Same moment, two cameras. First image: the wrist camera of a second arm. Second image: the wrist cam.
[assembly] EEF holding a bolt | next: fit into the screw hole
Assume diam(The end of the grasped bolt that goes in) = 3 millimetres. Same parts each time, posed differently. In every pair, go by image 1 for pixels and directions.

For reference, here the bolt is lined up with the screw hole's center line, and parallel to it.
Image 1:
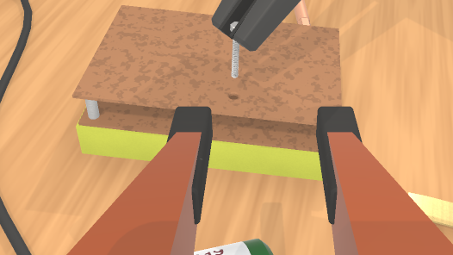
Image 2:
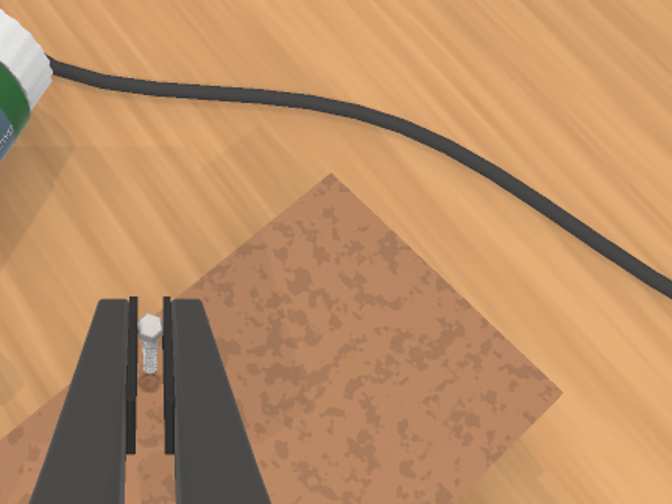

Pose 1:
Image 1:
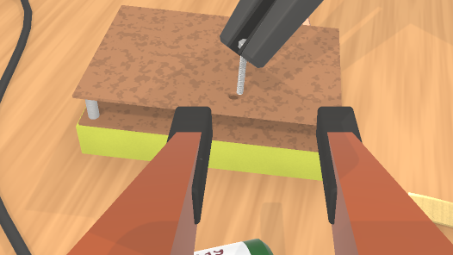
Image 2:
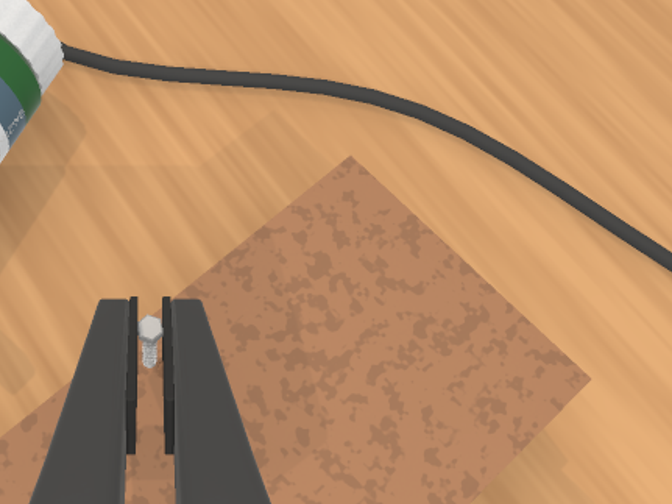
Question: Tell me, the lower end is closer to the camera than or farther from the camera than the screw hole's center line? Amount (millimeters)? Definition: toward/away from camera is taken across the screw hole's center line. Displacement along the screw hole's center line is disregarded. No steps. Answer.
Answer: Closer, 2.8 mm
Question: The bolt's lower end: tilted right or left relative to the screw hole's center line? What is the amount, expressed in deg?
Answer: Left, 2 deg
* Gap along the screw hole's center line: 4.3 mm

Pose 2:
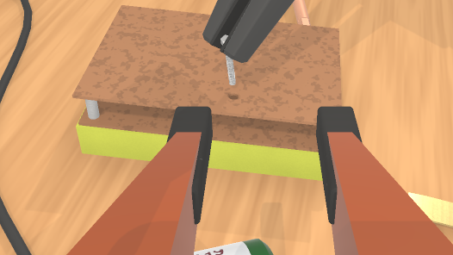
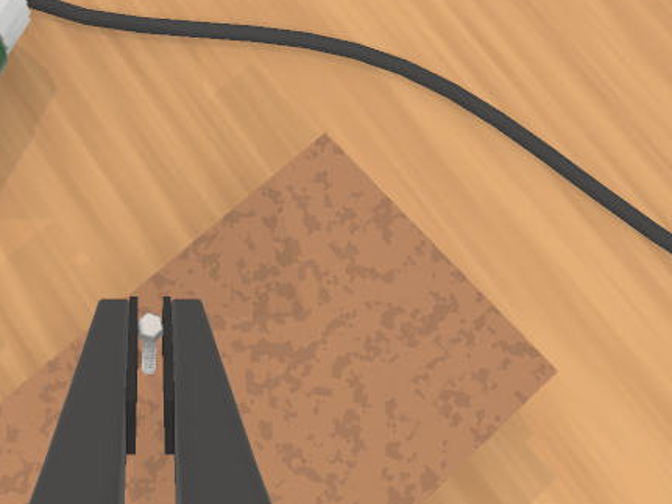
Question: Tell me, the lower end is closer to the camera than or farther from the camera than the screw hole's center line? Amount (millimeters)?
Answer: Farther, 4.4 mm
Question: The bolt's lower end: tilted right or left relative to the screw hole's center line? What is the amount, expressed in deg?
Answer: Right, 7 deg
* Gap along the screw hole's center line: 3.5 mm

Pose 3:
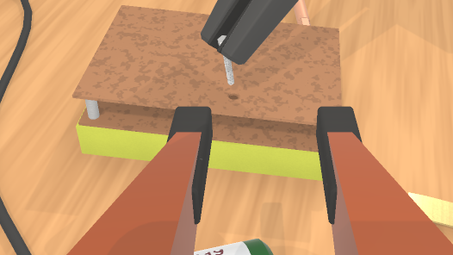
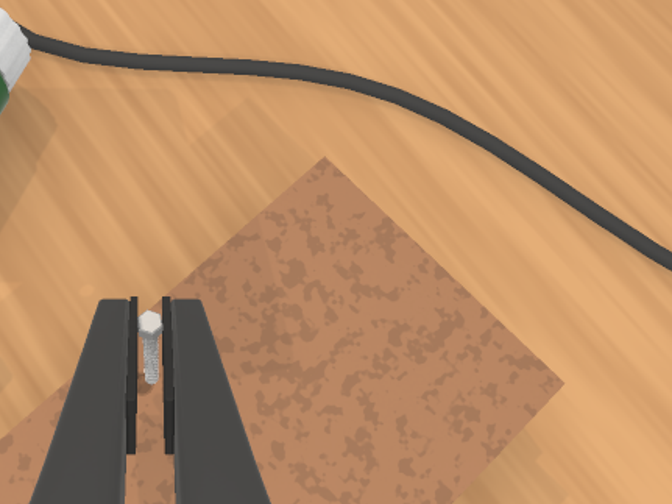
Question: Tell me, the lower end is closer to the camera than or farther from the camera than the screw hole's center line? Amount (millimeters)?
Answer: Farther, 1.6 mm
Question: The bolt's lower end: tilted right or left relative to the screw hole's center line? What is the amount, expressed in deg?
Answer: Right, 8 deg
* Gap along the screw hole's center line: 6.2 mm
